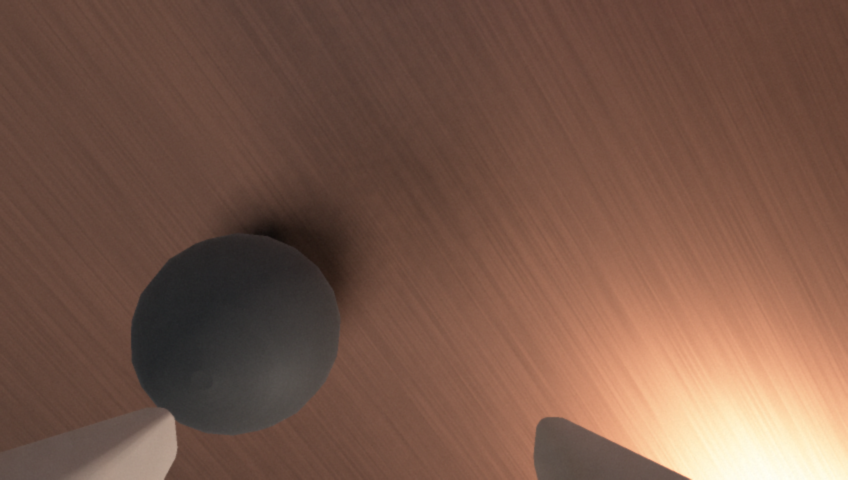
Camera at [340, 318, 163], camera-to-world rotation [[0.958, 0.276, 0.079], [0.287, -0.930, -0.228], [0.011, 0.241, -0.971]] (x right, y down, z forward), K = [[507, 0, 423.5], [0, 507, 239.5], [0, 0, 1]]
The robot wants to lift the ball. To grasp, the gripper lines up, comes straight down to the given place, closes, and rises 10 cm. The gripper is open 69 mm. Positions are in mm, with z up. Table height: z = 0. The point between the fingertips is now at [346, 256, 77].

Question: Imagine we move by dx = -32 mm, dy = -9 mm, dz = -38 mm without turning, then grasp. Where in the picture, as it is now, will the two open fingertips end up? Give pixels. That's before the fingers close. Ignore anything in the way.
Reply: [115, 342] and [377, 349]

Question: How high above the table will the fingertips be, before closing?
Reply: 39 mm

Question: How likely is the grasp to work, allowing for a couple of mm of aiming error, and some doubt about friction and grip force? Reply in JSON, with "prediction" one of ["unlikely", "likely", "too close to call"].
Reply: {"prediction": "too close to call"}
